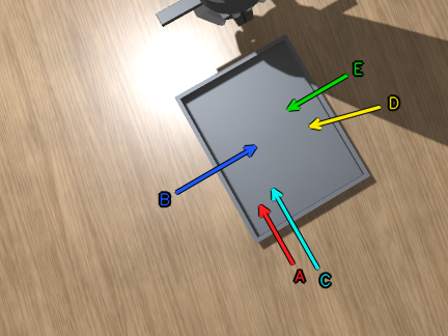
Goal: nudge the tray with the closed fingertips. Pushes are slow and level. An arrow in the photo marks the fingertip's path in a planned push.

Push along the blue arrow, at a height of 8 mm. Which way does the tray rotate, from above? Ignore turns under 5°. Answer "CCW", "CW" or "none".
none
